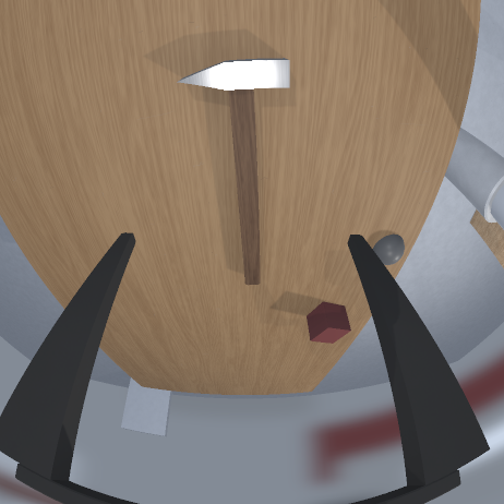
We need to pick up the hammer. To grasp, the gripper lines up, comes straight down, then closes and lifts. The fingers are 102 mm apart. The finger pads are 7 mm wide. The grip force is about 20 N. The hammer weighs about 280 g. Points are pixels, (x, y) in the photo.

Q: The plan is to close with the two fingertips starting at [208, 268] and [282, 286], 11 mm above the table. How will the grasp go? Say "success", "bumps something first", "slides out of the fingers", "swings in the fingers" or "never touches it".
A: swings in the fingers
